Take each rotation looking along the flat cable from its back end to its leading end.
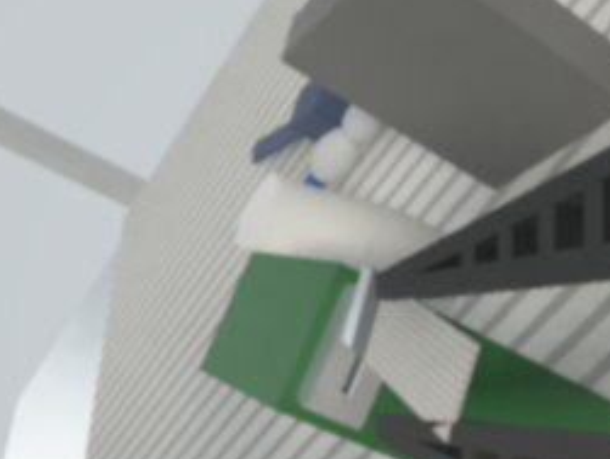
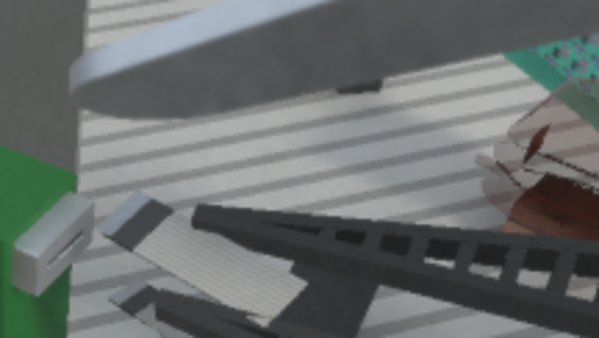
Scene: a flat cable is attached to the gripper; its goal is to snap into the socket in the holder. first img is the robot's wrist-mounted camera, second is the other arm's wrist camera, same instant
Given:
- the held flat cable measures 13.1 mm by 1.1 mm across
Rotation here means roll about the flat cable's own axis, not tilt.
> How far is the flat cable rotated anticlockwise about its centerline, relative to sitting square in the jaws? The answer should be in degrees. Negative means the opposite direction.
-9.8
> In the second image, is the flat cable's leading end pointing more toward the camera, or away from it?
away
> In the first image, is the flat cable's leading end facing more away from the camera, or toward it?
away
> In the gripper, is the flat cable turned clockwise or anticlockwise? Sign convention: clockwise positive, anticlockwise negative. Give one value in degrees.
9.8
